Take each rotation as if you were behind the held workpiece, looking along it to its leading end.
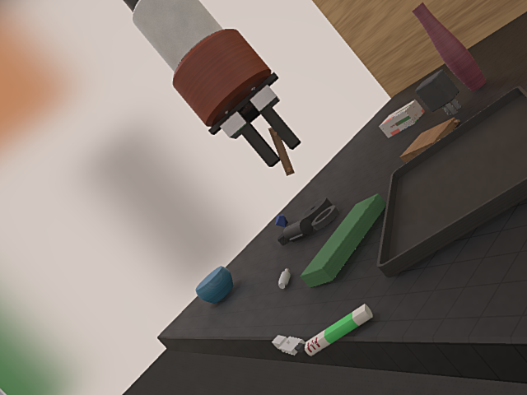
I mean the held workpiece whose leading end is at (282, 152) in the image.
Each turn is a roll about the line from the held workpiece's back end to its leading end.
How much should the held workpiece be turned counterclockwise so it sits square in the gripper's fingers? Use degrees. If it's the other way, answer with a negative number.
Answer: -19
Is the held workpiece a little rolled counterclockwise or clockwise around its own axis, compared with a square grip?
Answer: counterclockwise
